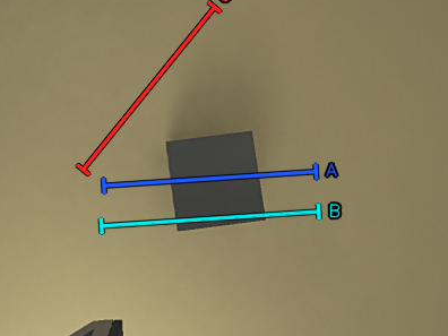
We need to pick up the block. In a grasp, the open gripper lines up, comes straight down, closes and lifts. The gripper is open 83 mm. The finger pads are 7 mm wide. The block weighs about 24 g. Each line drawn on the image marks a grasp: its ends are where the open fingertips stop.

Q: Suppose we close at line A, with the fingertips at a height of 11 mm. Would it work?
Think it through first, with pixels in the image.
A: Open fingertips: [103, 185] and [316, 171]
Way in: clear.
The fingers overlap it by 17 mm from their tips.
Width at the pads: 31 mm
Once gripped, the pads press on it head-on.
Weight: about 24 g
Center of mass: [211, 179], 0 mm horizontally from the middle of where it's gripped
The pads can hold that.
Answer: Yes
